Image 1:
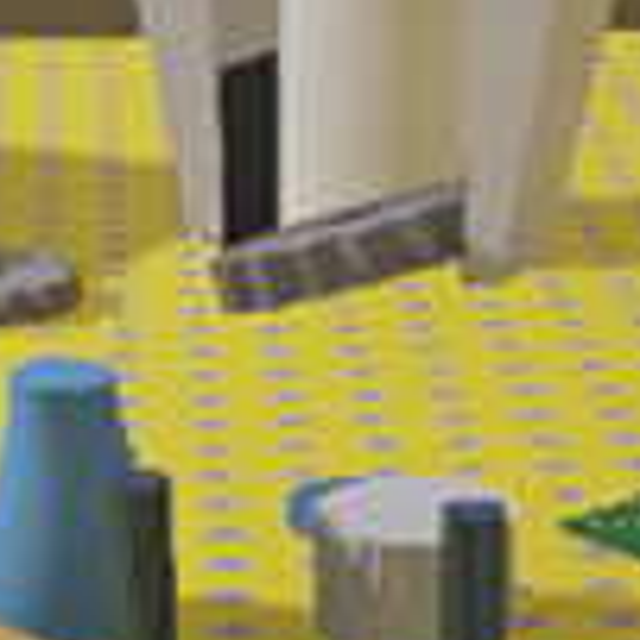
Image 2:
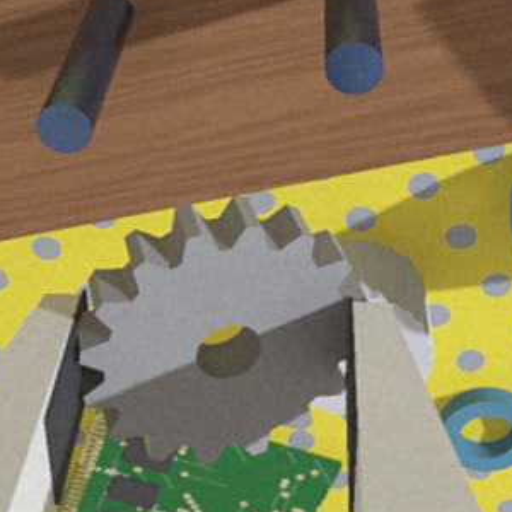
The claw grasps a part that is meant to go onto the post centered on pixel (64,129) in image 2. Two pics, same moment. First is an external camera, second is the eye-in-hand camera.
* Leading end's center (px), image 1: (366,271)
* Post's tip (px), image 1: (474,508)
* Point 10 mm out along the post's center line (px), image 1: (475,437)
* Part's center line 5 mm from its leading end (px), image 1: (356,237)
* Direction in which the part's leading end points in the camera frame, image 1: [0.27, 0.93, 0.27]
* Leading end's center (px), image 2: (216,318)
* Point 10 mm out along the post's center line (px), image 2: (50,162)
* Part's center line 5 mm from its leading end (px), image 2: (224,340)
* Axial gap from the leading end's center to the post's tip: 25 mm
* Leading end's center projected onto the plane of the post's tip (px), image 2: (229,219)
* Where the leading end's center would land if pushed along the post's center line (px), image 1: (367,444)
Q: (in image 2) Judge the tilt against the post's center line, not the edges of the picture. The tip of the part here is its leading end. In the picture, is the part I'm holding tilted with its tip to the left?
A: Yes
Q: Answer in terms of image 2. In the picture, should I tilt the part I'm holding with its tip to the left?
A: No
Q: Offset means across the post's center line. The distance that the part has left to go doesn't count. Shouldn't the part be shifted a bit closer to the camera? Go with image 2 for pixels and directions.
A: Yes
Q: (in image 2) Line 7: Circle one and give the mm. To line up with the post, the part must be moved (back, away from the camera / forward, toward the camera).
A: Forward, toward the camera, 9 mm
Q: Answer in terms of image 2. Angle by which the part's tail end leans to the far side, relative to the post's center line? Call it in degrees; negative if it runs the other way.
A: -5
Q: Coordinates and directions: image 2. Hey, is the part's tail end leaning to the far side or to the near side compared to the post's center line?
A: Near side
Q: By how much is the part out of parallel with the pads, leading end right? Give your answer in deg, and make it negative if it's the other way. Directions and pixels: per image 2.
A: -18
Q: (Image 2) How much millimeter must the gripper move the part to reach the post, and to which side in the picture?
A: 29 mm to the left
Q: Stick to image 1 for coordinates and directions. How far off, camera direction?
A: 27 mm too far from the camera.
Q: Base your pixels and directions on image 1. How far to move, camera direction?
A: 27 mm toward the camera.
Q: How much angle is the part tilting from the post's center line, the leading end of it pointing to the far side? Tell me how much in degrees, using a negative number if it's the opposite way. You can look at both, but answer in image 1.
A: -9
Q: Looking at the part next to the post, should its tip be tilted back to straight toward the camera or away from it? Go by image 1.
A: Its tip should be tilted back away from the camera.
